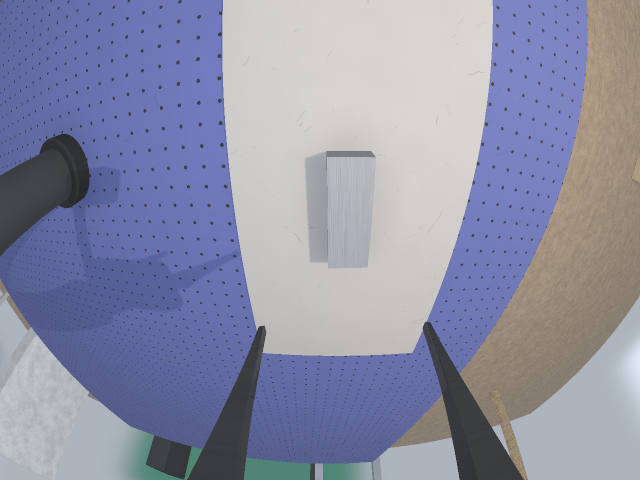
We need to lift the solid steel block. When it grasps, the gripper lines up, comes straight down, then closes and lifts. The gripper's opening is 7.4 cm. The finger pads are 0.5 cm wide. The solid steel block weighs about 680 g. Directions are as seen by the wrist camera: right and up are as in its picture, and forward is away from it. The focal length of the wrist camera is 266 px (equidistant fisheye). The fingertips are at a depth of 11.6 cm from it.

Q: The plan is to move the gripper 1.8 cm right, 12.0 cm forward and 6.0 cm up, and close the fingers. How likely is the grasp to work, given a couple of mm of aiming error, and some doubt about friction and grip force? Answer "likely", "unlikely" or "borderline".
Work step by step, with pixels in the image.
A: Open fingertips: (311, 218) and (393, 217)
Their height above the table: 1.2 cm
Way in: clear.
The fingers overlap it by 1.0 cm from their tips.
Width at the pads: 3.7 cm
Once gripped, the pads press on it head-on.
Weight: about 680 g
Center of mass: (348, 212), 0.5 cm horizontally from the middle of where it's gripped
The pads can hold that.
Answer: likely

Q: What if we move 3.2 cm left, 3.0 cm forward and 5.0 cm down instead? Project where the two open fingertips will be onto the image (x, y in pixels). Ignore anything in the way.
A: (230, 382) and (347, 387)

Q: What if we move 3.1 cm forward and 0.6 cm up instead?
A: (276, 301) and (404, 299)

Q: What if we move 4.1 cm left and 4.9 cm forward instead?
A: (221, 301) and (333, 304)

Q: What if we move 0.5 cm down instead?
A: (266, 339) and (422, 335)
